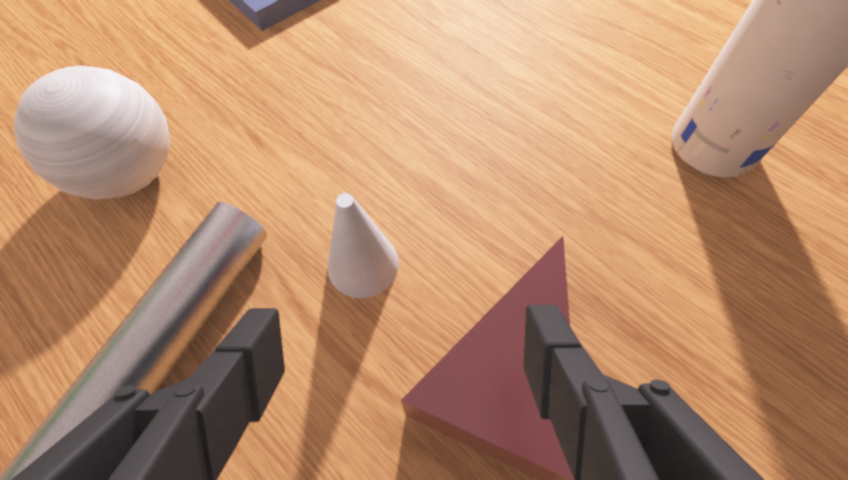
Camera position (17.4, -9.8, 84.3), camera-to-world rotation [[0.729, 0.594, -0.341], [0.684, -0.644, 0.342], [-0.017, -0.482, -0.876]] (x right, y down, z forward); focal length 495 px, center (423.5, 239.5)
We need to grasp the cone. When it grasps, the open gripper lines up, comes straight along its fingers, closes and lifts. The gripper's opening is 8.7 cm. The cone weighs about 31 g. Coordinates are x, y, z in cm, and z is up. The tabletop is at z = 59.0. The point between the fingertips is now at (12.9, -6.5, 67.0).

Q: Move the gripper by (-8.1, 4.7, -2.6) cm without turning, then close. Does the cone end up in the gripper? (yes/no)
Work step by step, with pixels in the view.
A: Open fingertips: (266, 180) and (442, 177)
Their height above the table: 5.4 cm
Way in: clear.
The fingers overlap it by 2.6 cm from their tips.
Width at the pads: 1.1 cm
Once gripped, the pads press on it about 20° from head-on.
Weight: about 31 g
Center of mass: (358, 248)
The pads can hold that.
Answer: yes
